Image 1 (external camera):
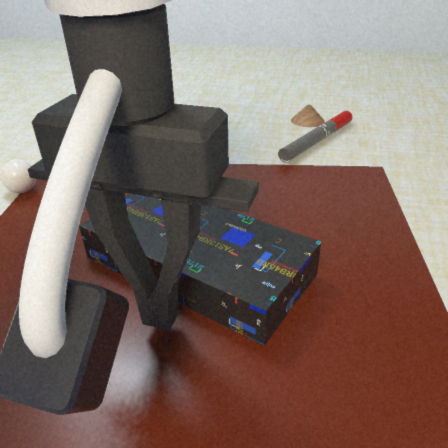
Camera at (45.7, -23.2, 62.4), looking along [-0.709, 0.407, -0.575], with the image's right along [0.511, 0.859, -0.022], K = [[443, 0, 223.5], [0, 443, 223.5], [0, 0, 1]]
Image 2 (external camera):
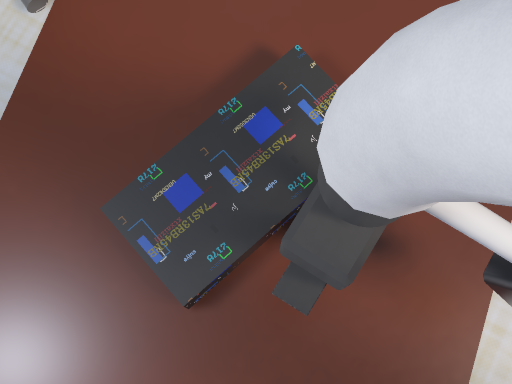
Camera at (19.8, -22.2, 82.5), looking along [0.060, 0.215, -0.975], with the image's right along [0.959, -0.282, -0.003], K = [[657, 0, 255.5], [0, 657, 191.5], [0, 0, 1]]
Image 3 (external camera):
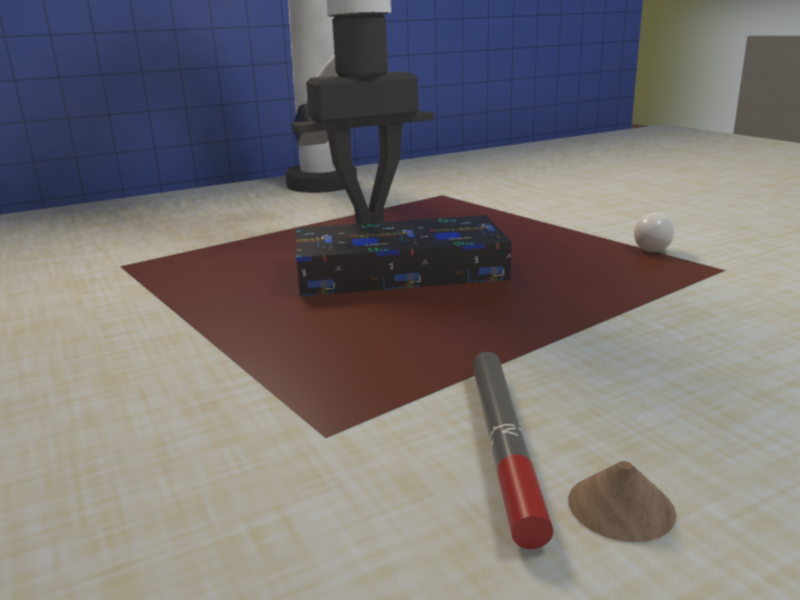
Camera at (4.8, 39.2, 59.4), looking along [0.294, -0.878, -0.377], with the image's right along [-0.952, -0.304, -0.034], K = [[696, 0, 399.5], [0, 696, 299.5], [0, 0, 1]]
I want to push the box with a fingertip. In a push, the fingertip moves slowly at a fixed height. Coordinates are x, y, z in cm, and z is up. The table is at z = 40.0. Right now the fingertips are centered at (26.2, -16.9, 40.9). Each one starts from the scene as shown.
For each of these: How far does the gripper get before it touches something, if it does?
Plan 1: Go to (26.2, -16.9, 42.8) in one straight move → All the way
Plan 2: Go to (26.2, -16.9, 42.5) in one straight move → All the way
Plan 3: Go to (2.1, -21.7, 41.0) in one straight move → About 6.1 cm
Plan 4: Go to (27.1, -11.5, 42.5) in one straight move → About 1.9 cm
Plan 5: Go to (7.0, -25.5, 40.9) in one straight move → All the way
